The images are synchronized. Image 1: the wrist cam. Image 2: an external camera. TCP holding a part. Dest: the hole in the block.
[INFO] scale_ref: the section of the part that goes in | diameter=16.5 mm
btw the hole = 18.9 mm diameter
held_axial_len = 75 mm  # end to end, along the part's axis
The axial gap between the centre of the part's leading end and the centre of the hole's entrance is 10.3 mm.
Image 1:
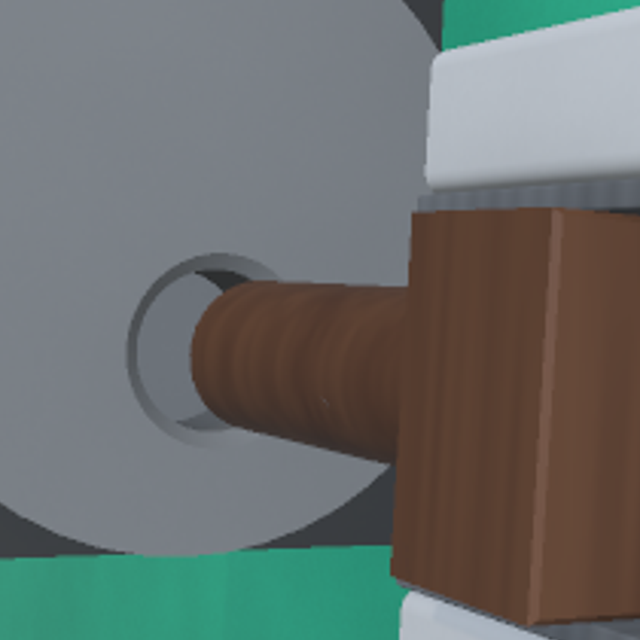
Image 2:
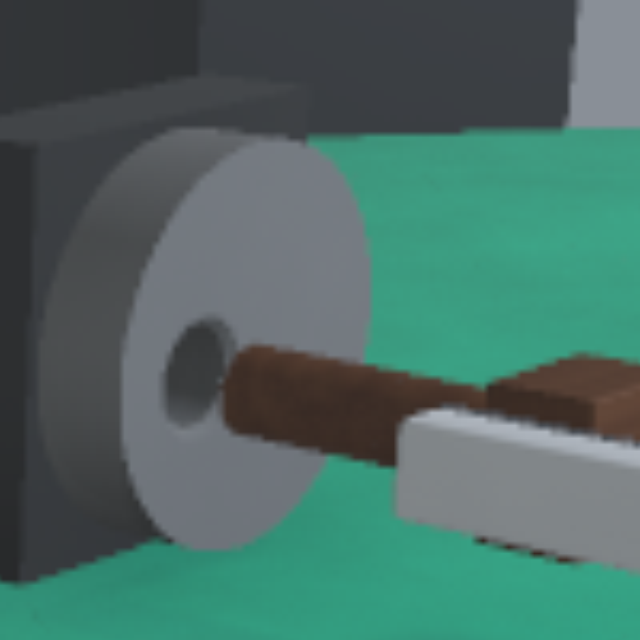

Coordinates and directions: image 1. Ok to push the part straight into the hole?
Yes. It's lined up and straight, so guide it straight in.

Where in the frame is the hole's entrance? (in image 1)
(221, 351)

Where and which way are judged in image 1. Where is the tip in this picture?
(260, 355)

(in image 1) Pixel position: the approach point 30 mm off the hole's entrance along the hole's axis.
(340, 365)

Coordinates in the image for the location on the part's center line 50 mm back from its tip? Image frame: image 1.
(510, 391)

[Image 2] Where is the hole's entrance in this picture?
(200, 377)

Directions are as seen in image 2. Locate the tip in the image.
(248, 389)

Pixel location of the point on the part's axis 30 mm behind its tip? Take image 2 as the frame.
(394, 419)

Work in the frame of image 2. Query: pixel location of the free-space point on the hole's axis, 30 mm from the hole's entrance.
(343, 406)

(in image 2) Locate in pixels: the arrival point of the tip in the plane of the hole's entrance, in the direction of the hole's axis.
(200, 379)

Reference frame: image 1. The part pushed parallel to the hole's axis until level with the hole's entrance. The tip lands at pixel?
(223, 351)

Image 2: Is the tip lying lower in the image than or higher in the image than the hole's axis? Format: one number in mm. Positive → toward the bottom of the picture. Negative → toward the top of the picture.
0.3

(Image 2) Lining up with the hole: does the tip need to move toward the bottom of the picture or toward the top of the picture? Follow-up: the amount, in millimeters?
up, 0.3 mm
